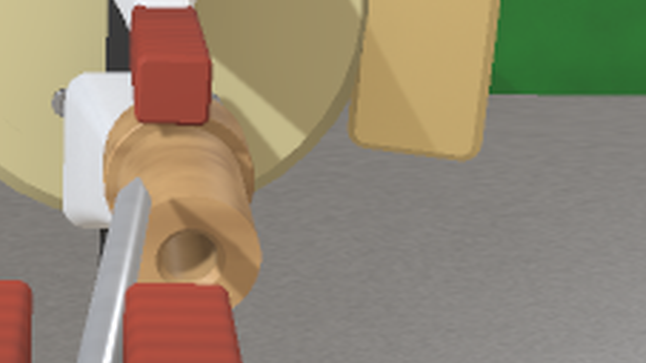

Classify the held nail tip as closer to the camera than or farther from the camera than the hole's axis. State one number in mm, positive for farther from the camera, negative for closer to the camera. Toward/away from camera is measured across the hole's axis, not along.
-10.2

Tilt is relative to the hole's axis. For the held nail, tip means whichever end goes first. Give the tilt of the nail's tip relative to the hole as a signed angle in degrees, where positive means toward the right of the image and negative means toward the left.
+7°

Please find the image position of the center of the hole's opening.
[190, 260]

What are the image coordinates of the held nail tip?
[138, 179]

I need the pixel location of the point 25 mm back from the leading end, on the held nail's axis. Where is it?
[107, 324]

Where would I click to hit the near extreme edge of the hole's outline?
[188, 235]

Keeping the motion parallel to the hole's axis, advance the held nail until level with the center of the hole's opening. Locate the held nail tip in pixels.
[137, 168]

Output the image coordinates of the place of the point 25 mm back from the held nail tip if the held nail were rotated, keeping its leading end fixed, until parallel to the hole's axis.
[149, 324]

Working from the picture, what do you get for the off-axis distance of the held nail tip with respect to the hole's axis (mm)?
11.0 mm
